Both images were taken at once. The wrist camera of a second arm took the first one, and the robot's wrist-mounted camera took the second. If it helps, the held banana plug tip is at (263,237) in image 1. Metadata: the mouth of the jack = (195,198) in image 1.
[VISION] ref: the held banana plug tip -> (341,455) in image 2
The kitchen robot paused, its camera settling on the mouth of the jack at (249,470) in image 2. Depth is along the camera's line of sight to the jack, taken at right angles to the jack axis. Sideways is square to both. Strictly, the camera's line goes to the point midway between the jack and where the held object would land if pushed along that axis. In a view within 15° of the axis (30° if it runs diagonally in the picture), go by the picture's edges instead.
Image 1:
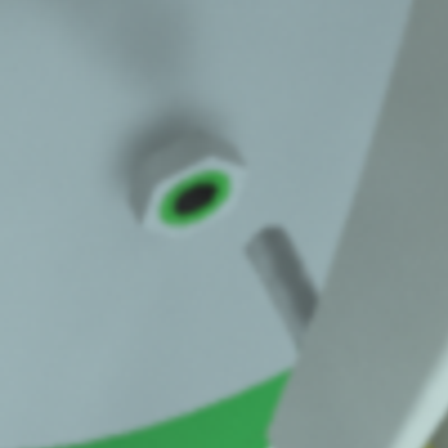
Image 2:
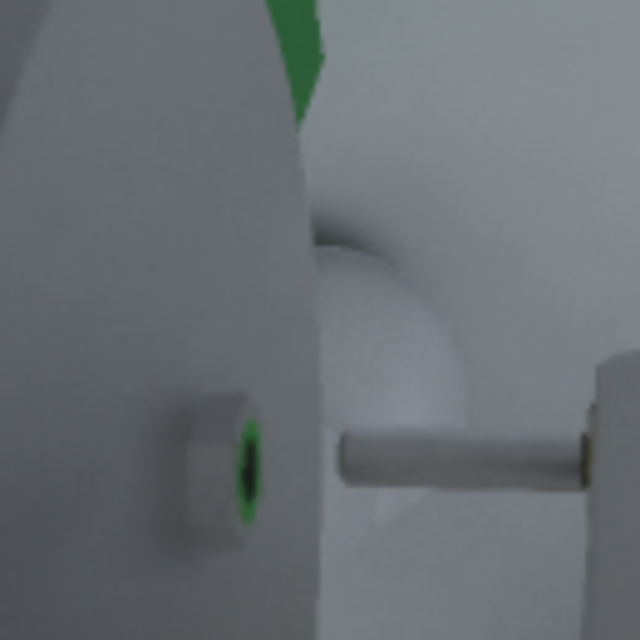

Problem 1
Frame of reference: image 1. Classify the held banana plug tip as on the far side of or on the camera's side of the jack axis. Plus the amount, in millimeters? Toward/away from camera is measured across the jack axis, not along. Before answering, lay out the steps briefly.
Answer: Image 1: leading end at (263,237), jack at (195,198)
Image 2: leading end at (341,455), jack at (249,470)
Let g be the gap along the axis, d the offset away from image 1's camera, and s the offset to the right in image 1
s ≈ 3.5 mm
In image 1 it looks 6.1 mm out along the axis: 0.82 g + 0.57 d = 6.1
In image 2 it looks -0.8 mm across the axis (down is positive): -0.97 d - 0.26 s = -0.8
Solving: g = 7.5 mm, d = -0.1 mm
Answer: camera's side, 0.1 mm
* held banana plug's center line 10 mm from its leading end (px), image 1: (307,318)
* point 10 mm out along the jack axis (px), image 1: (240,278)
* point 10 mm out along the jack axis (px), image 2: (383,465)
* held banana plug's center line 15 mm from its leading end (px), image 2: (548,460)
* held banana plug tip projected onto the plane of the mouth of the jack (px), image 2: (238,459)
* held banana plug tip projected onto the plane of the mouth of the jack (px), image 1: (229,177)
